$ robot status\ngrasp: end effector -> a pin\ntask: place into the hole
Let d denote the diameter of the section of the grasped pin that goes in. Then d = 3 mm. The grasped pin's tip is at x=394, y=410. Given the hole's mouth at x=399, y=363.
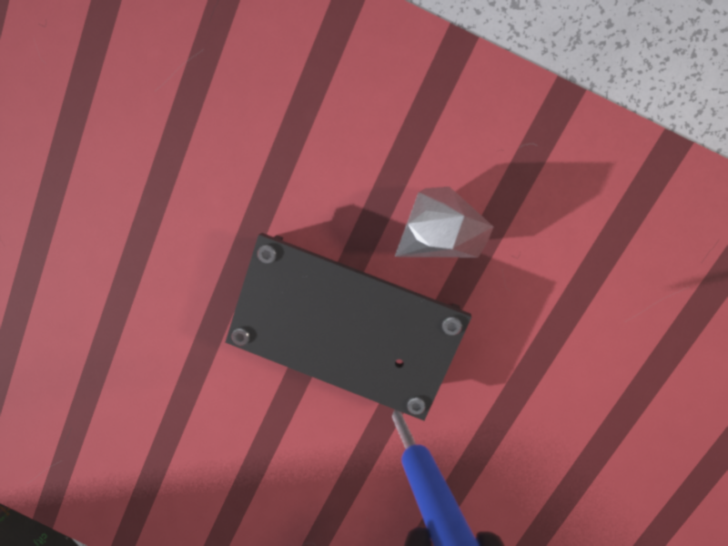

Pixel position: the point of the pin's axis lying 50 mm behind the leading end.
x=434, y=498
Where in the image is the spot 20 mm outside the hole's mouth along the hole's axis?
x=396, y=388
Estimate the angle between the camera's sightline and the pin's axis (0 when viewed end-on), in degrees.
23.1 degrees
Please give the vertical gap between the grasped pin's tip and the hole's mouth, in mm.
39.7 mm
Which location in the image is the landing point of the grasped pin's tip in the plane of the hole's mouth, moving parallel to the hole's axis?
x=401, y=357
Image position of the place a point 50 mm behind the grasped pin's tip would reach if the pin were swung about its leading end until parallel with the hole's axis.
x=379, y=528
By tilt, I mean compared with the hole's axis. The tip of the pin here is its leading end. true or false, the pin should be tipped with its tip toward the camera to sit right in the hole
true
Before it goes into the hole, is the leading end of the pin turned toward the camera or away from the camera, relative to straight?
away
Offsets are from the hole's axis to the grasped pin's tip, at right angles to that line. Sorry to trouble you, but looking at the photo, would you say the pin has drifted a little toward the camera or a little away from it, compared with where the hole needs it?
toward
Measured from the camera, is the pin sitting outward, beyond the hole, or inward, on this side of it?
Inward
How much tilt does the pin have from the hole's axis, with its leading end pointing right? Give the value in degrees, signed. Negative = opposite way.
-12.2
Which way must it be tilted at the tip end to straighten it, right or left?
right
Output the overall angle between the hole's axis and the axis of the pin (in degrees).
15.6 degrees
